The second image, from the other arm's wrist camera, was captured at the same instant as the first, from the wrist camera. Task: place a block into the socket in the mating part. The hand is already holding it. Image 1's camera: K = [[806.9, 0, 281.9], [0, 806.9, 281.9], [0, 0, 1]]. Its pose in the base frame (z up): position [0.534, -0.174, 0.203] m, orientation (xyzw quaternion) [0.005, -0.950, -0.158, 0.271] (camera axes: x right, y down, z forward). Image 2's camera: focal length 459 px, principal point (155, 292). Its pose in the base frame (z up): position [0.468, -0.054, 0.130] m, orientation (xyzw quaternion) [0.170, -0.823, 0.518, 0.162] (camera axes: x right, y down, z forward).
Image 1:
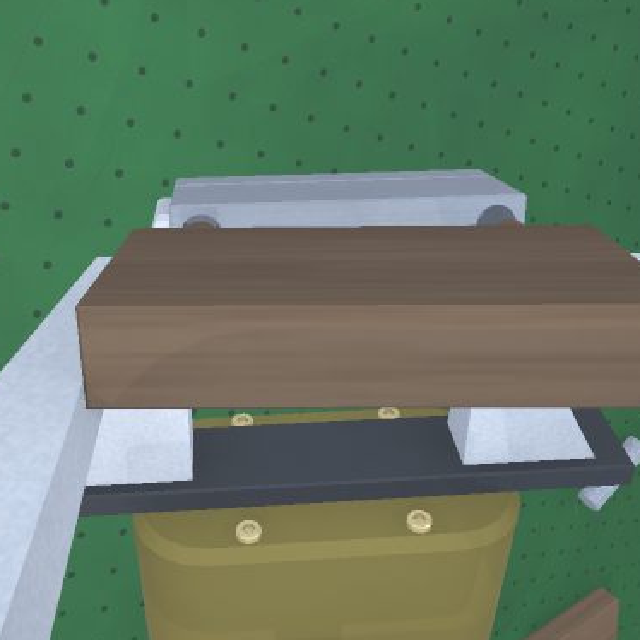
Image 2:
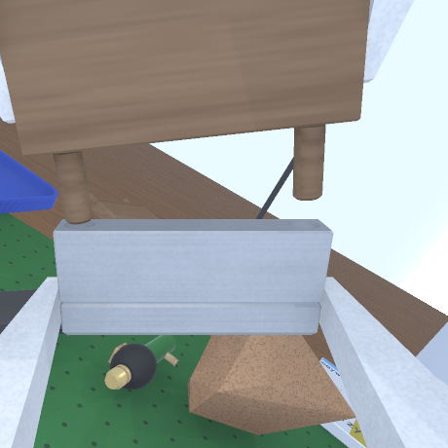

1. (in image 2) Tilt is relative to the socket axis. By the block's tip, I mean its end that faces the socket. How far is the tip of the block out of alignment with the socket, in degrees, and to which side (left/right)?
5.8 degrees, right

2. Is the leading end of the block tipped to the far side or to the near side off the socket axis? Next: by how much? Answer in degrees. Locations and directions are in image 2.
Far side, 1.6°

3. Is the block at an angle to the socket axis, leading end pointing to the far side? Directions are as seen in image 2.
Yes

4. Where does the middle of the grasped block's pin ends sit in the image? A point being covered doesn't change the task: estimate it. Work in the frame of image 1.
(354, 236)

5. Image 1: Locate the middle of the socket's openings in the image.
(350, 229)

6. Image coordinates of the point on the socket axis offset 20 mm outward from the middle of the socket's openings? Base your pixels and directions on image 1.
(374, 266)

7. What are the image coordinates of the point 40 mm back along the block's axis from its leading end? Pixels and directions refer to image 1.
(376, 341)

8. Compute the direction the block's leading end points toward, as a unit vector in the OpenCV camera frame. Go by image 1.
[0.02, -0.33, 0.94]

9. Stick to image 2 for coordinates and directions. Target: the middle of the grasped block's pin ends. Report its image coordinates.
(192, 209)

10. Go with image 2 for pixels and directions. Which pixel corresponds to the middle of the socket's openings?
(191, 224)

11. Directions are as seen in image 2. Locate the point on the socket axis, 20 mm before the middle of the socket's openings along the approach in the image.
(195, 121)

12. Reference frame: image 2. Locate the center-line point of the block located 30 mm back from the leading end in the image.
(180, 42)

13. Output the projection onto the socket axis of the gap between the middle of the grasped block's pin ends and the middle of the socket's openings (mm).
3.2 mm

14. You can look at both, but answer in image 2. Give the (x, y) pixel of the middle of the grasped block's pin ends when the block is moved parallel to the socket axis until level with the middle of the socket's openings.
(191, 224)

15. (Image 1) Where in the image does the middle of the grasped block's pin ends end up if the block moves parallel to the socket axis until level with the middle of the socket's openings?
(350, 231)
